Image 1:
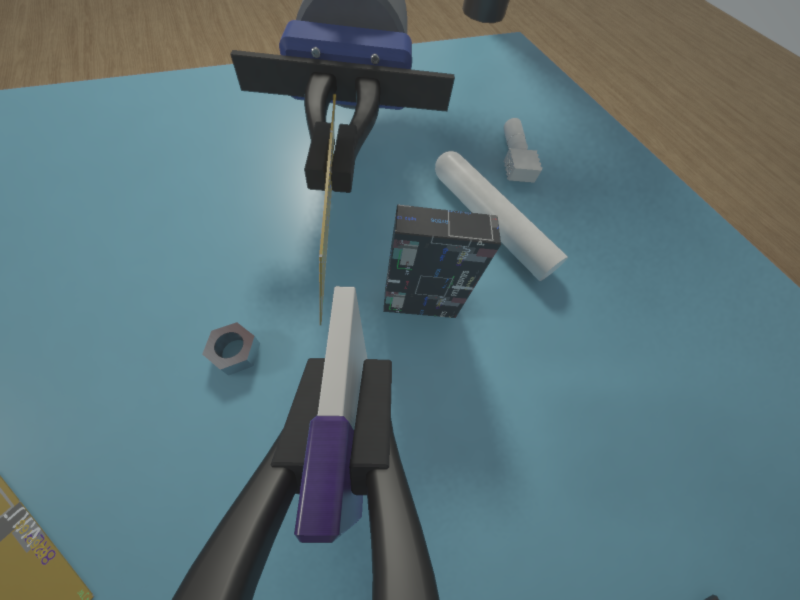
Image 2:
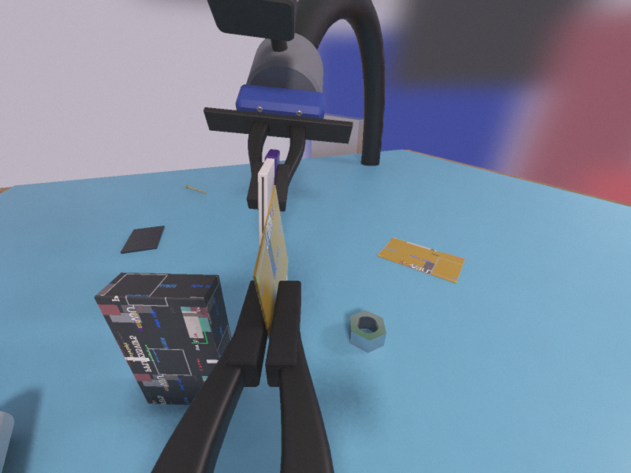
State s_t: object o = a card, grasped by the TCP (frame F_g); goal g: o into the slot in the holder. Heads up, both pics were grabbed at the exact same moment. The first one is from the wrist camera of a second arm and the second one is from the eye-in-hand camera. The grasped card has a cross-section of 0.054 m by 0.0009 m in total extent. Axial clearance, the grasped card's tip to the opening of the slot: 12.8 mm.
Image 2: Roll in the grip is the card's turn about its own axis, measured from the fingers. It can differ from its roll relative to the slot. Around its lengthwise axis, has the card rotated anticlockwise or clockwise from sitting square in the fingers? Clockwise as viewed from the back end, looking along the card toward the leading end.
Anticlockwise
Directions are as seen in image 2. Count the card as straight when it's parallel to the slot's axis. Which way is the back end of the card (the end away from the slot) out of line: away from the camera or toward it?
Toward it
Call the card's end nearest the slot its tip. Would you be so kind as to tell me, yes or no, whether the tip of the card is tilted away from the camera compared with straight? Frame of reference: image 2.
Yes
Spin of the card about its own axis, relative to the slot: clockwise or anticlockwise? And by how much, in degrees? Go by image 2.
10.6° anticlockwise
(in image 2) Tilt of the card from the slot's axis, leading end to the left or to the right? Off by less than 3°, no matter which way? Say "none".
none
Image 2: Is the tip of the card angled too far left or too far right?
Too far left
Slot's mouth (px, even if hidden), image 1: (354, 330)
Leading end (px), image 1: (320, 298)
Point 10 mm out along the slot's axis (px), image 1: (356, 306)
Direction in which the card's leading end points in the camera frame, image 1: [0.04, 0.88, -0.48]
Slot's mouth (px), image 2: (262, 215)
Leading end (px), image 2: (281, 225)
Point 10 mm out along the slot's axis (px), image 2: (260, 222)
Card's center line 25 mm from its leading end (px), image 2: (279, 246)
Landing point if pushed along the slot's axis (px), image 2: (283, 216)
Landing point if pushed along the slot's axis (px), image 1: (315, 328)
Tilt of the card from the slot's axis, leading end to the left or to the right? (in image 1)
Right
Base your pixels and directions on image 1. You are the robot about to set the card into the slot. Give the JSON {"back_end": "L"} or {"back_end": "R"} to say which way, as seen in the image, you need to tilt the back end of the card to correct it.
{"back_end": "R"}
